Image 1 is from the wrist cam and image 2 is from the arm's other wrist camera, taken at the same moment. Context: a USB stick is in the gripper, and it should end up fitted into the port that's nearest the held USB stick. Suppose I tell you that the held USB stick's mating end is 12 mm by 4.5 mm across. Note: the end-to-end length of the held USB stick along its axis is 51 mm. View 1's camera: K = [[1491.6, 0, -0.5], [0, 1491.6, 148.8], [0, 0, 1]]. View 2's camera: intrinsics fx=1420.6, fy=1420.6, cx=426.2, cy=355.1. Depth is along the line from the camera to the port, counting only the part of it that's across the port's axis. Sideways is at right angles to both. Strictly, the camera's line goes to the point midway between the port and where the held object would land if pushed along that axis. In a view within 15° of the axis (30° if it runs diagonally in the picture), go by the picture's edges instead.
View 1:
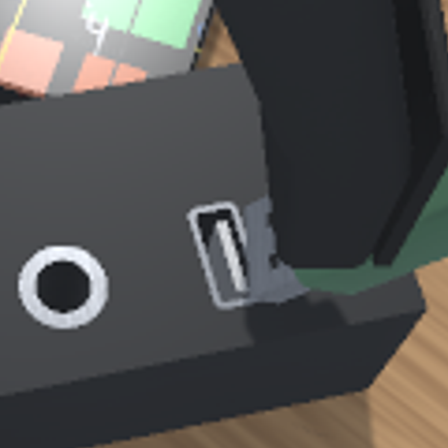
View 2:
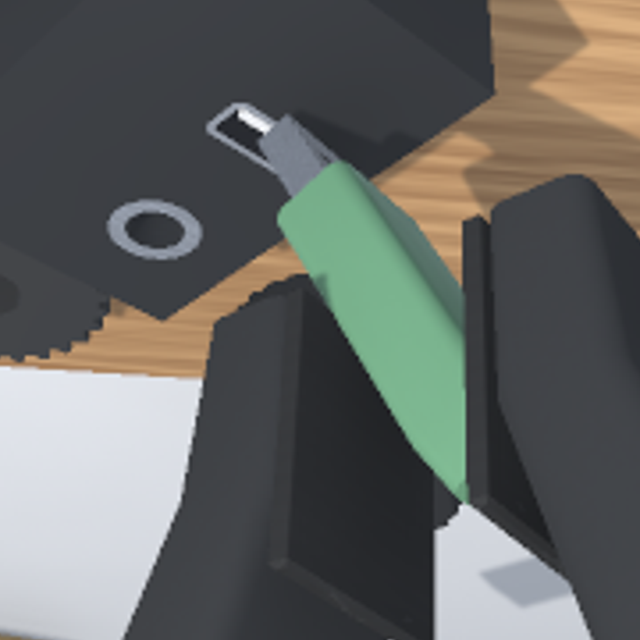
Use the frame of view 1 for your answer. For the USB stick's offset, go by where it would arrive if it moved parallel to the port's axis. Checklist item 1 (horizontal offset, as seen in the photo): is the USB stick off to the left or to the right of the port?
Right
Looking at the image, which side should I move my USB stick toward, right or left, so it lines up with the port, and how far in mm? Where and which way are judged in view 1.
Left, 4.0 mm
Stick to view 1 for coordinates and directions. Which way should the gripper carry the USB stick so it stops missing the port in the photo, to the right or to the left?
It should carry it to the left.
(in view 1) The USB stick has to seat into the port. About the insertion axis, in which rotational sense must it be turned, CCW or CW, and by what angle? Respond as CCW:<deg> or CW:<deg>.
CCW:12
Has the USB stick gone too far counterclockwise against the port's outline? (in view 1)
No
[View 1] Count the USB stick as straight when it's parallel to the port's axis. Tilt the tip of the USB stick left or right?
Right
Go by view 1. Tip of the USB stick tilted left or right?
Left
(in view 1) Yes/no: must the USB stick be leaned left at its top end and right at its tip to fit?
yes
